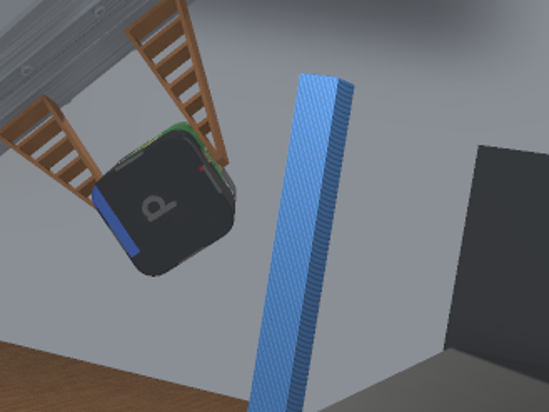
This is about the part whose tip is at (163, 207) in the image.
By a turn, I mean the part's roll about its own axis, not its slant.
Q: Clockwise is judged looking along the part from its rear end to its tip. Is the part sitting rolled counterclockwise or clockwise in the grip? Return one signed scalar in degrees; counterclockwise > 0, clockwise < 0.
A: 5.0
